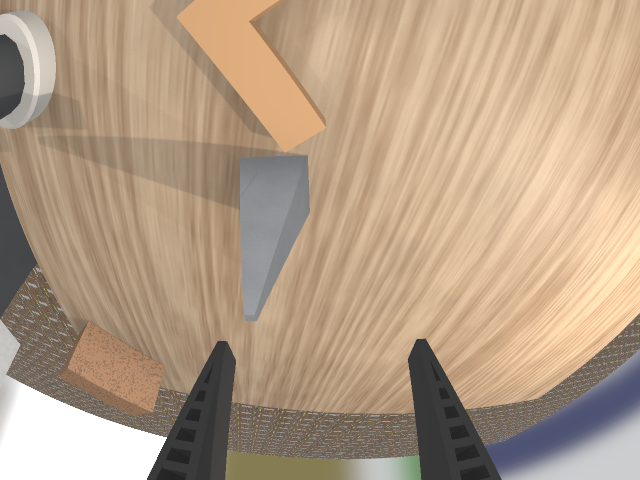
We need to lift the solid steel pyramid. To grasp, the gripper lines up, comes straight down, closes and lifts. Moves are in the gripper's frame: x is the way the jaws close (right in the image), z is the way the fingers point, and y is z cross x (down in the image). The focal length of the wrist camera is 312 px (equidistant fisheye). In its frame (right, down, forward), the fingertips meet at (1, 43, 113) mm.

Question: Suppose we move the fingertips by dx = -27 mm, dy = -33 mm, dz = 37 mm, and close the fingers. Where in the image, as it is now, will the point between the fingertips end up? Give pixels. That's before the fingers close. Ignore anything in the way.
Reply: (252, 224)

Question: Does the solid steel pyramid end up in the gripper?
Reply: No.

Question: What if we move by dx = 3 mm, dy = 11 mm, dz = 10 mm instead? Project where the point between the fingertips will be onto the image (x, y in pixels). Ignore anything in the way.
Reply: (329, 345)

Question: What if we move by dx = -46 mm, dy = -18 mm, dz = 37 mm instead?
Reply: (214, 253)
